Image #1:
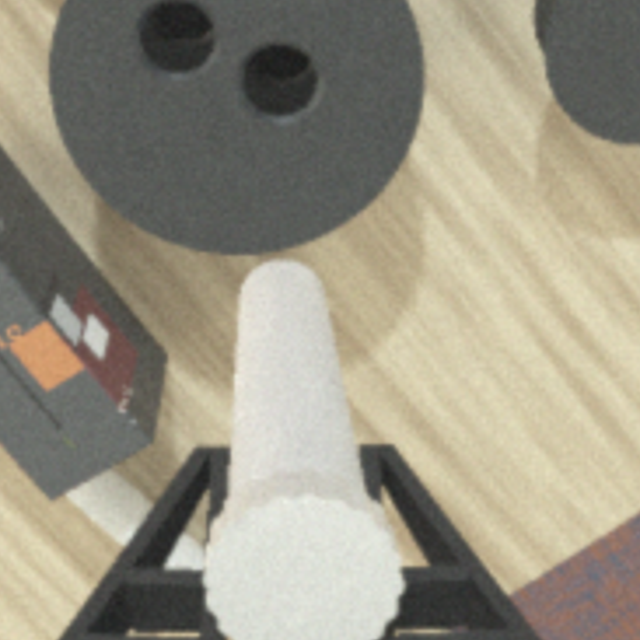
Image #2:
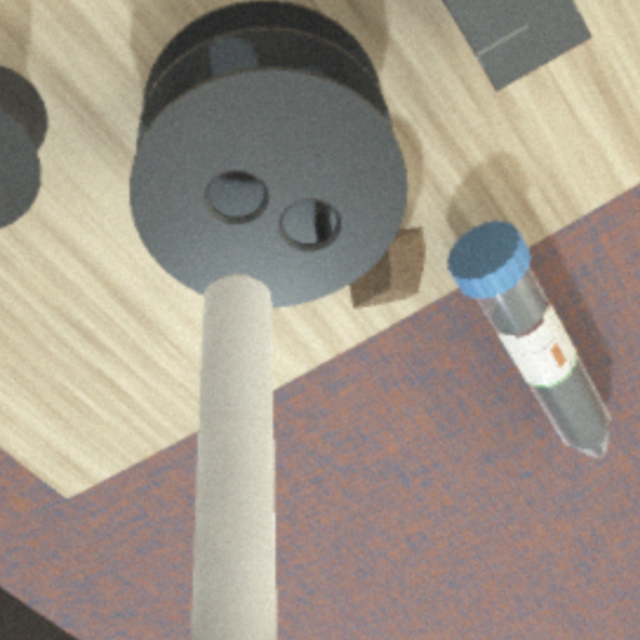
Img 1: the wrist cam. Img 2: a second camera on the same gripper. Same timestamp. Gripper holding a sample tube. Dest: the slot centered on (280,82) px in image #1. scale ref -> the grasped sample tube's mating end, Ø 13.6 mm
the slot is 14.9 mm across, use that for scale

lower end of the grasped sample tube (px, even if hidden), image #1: x=282, y=300
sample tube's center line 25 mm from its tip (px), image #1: x=285, y=340
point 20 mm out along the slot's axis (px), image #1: x=279, y=113
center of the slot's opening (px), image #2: x=236, y=197
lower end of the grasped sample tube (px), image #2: x=237, y=294
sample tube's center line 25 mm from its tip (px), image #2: x=236, y=397
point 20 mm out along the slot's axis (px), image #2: x=237, y=240
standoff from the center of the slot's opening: 63.9 mm
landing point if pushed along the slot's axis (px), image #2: x=234, y=140
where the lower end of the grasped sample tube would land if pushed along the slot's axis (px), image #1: x=283, y=164
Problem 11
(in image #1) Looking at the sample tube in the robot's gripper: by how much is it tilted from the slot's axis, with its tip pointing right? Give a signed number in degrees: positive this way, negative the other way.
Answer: -1
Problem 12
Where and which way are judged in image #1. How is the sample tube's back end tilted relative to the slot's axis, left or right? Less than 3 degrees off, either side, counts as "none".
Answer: none
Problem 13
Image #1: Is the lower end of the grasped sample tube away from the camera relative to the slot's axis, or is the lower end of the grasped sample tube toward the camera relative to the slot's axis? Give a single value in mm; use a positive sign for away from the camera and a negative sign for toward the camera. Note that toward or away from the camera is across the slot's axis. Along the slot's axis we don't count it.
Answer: 17.2
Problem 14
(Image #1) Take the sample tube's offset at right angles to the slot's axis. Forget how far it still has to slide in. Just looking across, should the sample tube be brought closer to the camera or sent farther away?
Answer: closer
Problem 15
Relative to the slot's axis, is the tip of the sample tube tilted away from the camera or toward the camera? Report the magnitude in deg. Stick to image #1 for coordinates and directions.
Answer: 12 degrees away
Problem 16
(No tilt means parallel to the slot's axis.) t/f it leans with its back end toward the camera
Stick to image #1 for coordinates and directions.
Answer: true
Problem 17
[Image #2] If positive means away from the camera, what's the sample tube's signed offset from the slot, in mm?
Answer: -17.3 mm
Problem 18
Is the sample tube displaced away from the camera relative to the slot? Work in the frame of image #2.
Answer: No
